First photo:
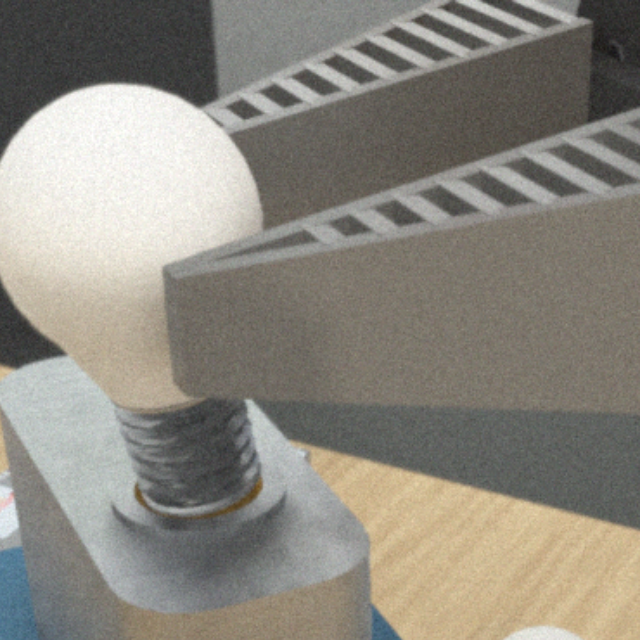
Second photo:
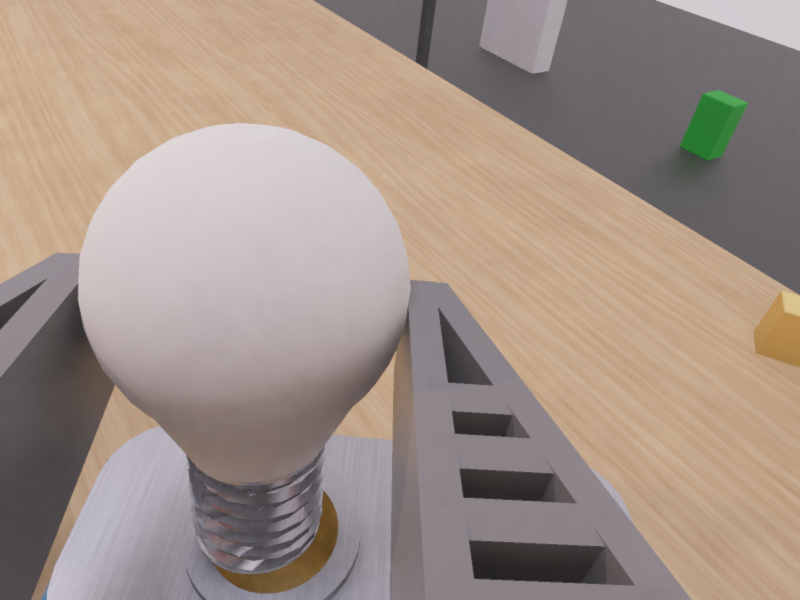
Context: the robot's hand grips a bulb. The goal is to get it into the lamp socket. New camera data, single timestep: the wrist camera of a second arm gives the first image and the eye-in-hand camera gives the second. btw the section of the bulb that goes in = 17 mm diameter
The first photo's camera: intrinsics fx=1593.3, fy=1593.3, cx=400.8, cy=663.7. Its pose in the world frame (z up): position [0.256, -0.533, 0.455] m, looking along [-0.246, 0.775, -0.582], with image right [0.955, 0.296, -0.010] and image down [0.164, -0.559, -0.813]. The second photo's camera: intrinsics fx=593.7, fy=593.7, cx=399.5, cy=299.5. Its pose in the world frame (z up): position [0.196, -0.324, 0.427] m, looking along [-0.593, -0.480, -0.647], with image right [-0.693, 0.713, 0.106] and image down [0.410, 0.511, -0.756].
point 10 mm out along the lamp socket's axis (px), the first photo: [192, 419]
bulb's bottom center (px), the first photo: [202, 483]
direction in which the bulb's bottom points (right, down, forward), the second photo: [-0.11, 0.86, 0.51]
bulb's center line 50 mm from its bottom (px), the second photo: [252, 162]
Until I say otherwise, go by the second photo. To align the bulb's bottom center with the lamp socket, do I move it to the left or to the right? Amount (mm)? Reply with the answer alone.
right, 2.0 mm
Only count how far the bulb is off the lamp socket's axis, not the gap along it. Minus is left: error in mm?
-2.0 mm
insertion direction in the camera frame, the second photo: [-0.11, 0.76, 0.65]
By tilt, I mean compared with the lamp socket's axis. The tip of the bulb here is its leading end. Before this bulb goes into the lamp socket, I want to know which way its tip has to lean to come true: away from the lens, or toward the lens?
Away from the lens
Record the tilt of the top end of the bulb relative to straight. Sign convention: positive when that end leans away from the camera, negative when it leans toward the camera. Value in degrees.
9.6°
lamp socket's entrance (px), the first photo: [198, 486]
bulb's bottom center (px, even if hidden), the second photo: [258, 521]
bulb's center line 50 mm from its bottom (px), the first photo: [96, 121]
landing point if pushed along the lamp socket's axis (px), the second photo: [259, 527]
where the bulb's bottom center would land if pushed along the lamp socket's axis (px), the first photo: [203, 492]
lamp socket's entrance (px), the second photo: [274, 528]
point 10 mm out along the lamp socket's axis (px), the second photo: [271, 488]
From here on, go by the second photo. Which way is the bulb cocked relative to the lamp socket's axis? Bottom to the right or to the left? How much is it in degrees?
left, 2.6 deg
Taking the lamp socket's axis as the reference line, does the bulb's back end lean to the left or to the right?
right
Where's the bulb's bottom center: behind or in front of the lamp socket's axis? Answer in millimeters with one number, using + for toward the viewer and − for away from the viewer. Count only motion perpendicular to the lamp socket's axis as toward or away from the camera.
-0.5
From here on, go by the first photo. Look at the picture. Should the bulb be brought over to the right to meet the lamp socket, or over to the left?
left
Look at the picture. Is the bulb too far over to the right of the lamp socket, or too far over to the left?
right
